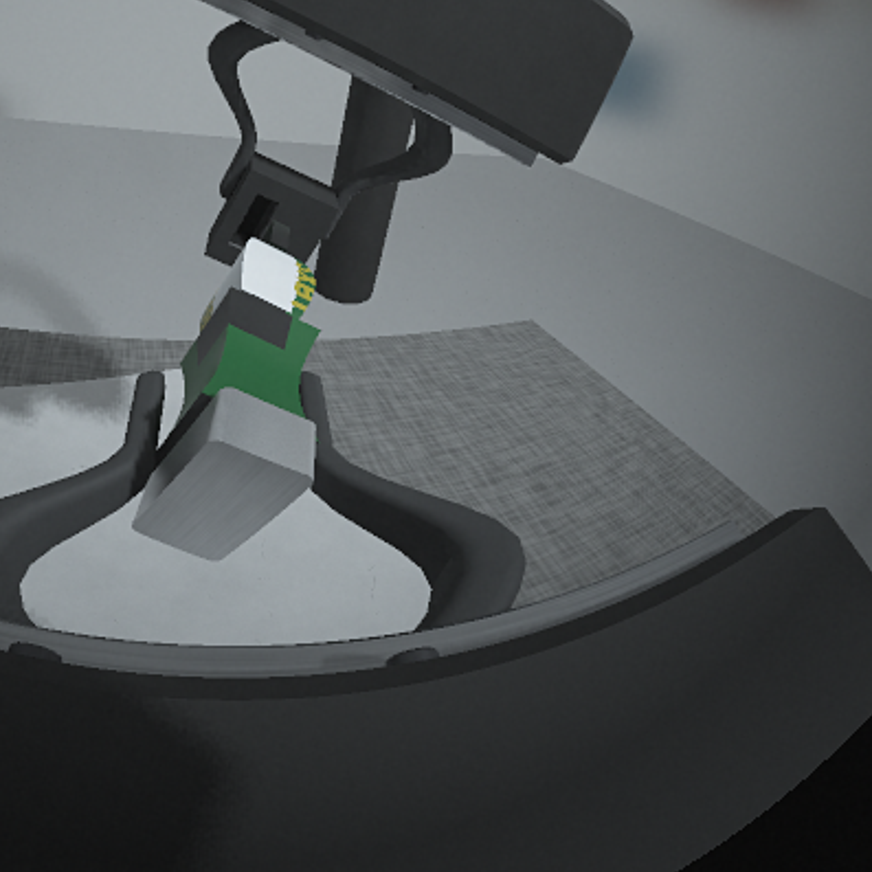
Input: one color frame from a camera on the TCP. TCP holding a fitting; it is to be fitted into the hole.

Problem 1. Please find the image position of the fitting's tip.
(266, 247)
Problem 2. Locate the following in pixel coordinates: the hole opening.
(253, 223)
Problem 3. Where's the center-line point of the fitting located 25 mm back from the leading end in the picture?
(257, 300)
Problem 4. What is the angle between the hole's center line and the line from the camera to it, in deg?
28°
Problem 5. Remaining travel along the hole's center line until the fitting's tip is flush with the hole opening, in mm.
25.4 mm
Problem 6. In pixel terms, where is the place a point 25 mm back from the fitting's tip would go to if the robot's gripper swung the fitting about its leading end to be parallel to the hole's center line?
(265, 303)
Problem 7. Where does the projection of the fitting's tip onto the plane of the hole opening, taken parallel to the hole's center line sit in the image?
(267, 205)
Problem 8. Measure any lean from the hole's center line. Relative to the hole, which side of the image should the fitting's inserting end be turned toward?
Left
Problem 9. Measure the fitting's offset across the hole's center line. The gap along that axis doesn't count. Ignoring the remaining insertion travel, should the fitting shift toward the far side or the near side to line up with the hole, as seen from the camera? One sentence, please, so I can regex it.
It should shift toward the far side.
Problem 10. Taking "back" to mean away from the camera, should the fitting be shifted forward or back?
back
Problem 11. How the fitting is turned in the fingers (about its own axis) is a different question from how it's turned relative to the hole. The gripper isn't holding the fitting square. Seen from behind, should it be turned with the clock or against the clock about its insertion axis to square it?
It should be turned against the clock.
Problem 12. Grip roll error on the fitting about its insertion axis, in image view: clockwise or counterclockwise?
clockwise
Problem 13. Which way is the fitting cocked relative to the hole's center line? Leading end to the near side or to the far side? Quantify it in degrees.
far side, 1°
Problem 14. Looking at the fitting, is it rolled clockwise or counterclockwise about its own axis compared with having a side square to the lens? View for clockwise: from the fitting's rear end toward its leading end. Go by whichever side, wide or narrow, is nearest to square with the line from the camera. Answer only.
clockwise
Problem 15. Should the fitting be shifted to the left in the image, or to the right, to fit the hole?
It should be shifted to the left.
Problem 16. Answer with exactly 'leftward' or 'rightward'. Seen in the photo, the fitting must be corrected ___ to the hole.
leftward
